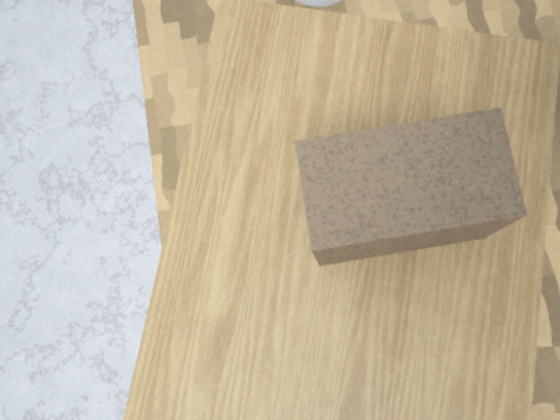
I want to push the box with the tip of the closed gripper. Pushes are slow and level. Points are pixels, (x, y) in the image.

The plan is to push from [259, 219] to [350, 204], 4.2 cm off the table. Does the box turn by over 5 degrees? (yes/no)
no
